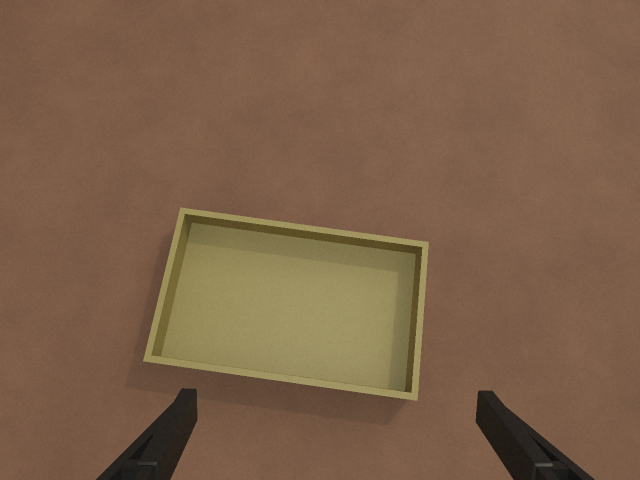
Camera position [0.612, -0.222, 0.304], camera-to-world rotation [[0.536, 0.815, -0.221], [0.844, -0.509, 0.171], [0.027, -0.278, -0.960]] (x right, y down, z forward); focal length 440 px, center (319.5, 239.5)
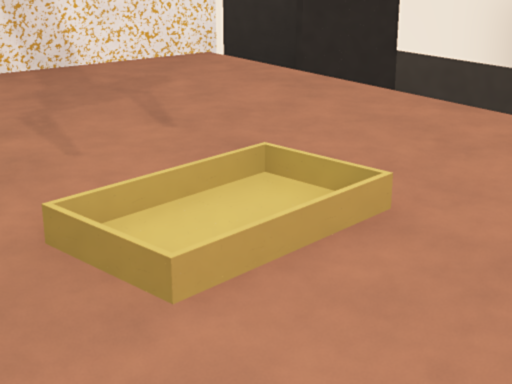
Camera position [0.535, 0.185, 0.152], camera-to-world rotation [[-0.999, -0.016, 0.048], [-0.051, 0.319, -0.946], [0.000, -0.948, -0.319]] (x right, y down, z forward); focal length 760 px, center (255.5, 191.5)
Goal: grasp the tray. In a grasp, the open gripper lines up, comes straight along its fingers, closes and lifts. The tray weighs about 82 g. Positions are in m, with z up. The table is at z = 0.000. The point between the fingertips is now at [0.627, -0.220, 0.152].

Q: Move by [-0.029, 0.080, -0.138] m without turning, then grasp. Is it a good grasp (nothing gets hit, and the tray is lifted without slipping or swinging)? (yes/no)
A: yes
